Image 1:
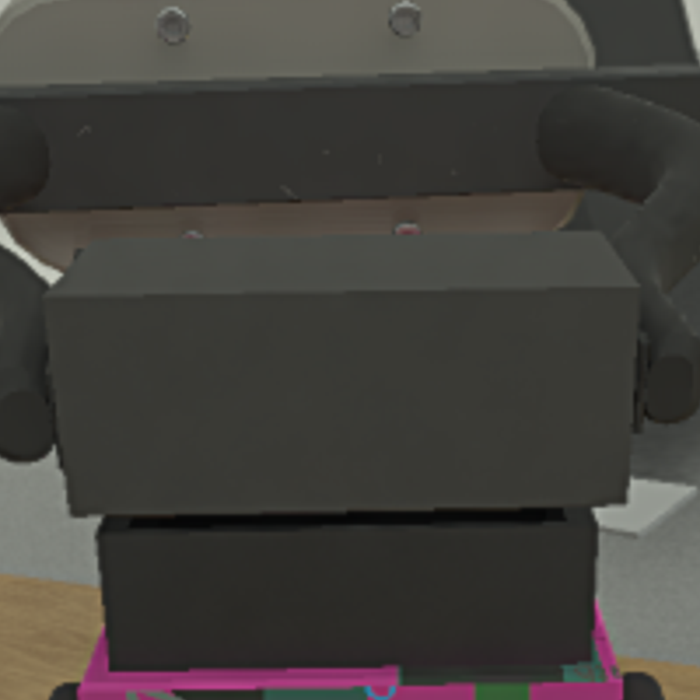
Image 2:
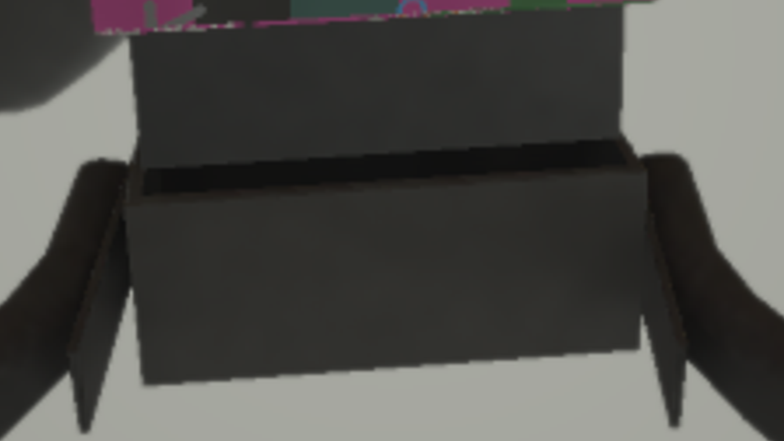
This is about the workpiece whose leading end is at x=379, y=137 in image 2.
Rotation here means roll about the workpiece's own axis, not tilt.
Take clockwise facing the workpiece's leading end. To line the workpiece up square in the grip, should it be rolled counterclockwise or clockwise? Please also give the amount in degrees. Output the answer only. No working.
clockwise, 6°

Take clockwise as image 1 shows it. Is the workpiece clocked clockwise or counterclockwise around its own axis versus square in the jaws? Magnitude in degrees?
clockwise, 6°

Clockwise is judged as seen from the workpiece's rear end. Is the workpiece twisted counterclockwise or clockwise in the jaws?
clockwise

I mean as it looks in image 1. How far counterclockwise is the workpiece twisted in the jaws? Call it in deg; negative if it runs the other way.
-6
